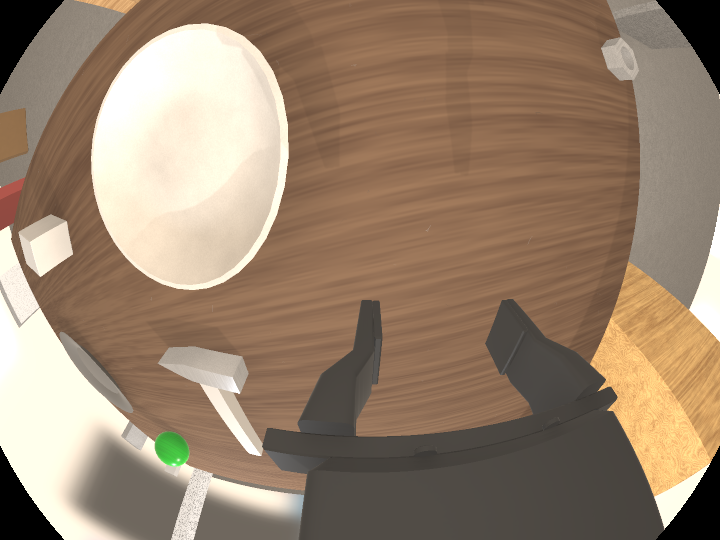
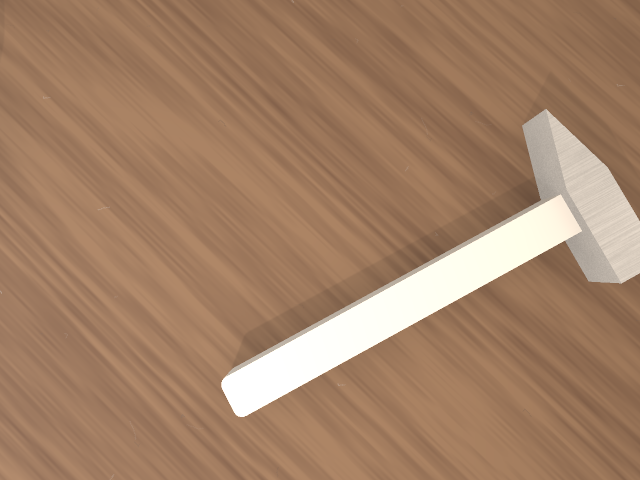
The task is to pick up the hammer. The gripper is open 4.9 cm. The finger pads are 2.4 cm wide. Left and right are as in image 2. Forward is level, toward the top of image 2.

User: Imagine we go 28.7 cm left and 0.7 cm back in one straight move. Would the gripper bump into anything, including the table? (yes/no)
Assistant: no
